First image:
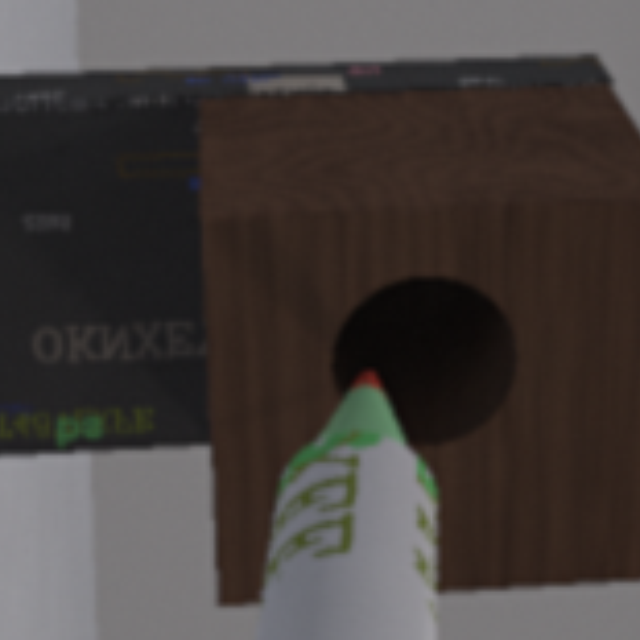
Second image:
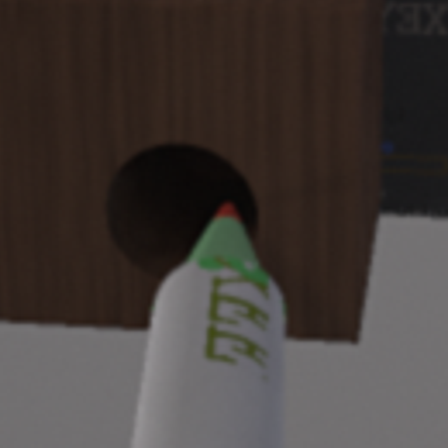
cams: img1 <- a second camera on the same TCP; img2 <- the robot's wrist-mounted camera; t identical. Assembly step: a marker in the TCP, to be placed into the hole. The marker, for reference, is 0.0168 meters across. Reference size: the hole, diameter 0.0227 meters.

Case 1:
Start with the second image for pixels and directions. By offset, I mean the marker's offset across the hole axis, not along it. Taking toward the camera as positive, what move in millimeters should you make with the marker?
-4 mm
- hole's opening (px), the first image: (424, 362)
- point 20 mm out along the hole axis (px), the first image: (444, 438)
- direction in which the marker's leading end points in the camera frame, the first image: [0.00, -0.32, 0.95]
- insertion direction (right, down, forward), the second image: [0.12, -0.31, 0.94]
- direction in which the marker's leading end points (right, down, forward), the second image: [0.00, -0.32, 0.95]
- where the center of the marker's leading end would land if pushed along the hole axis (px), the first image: (367, 376)
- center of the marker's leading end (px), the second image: (228, 208)
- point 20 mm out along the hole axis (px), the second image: (155, 279)
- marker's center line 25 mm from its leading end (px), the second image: (221, 292)
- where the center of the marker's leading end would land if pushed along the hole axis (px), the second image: (228, 207)
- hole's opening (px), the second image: (181, 214)
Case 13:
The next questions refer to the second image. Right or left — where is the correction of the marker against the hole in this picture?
Left
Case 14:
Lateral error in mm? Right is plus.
6 mm
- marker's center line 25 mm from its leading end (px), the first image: (359, 475)
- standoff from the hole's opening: 0 mm
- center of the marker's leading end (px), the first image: (368, 377)
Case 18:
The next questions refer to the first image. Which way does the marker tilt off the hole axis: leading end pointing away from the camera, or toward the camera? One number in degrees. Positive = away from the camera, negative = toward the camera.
2
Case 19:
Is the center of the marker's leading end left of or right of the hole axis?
left
